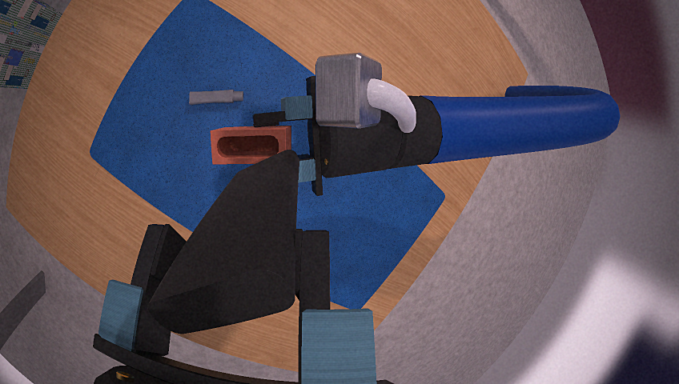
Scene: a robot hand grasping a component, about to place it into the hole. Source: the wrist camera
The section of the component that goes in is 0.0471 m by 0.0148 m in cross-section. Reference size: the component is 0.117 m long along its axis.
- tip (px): (266, 170)
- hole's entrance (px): (246, 146)
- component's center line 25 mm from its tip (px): (260, 183)
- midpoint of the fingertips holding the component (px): (234, 239)
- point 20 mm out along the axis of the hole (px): (237, 151)
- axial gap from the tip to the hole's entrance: 13.3 mm
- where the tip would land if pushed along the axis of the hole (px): (270, 165)

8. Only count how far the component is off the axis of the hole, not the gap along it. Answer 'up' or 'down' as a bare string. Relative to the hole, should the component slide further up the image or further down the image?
up

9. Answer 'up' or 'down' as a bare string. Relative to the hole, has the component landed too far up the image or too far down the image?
down

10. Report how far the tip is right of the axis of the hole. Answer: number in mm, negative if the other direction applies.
16.9

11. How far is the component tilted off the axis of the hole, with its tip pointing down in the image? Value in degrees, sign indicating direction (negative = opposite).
-3.1

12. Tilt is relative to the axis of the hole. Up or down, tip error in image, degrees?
Up 3.1°

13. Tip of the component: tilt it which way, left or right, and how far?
4.5° to the right

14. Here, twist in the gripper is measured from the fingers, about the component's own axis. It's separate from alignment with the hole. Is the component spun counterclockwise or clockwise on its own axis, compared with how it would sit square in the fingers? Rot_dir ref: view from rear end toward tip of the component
counterclockwise

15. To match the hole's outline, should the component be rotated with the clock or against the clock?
with
